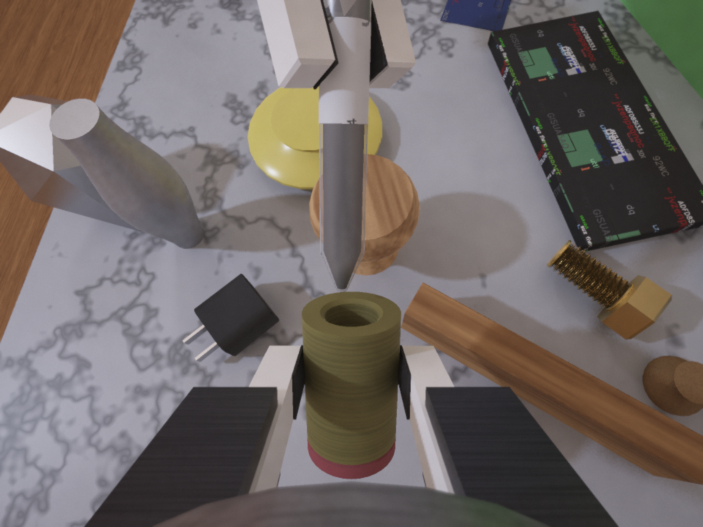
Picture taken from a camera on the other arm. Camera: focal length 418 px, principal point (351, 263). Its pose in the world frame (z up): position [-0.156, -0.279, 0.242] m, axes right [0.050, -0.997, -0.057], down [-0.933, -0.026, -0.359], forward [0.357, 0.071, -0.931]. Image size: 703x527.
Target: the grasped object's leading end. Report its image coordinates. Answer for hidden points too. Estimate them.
(341, 289)
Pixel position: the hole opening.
(351, 311)
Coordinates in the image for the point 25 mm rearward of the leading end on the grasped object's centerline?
(342, 217)
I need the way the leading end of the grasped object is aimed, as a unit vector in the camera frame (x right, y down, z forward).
[-0.02, 0.95, 0.30]
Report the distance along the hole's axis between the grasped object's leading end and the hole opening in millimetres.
6 mm
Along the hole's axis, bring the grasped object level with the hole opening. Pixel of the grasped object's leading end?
(341, 305)
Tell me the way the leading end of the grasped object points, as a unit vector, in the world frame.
[-0.78, 0.01, -0.62]
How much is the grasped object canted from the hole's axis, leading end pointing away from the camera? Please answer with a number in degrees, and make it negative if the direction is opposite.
-2.2
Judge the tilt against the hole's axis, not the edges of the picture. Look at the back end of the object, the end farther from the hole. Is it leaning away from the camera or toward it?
Away
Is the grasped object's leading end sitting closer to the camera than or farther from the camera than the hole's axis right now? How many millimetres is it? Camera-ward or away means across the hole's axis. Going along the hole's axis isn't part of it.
5 mm farther
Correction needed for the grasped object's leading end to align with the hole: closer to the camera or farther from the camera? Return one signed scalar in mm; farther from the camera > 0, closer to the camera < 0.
-5
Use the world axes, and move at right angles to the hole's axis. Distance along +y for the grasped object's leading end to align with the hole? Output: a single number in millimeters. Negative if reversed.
-4
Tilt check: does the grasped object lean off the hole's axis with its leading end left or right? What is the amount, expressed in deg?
1.0° left
